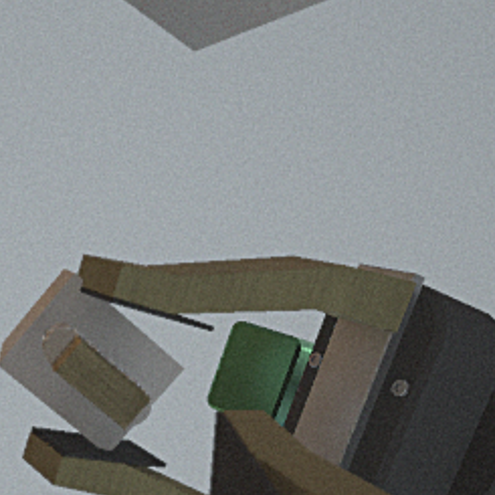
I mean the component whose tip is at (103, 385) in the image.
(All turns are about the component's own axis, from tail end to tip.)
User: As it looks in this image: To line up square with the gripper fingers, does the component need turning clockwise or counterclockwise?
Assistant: counterclockwise
